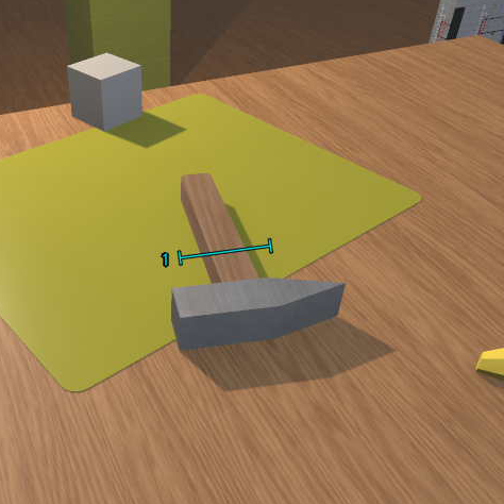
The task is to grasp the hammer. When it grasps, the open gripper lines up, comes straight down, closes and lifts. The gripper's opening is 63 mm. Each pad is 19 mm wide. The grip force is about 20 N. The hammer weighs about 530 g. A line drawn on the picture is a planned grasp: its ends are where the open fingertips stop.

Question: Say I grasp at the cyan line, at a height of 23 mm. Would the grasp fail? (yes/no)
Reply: yes
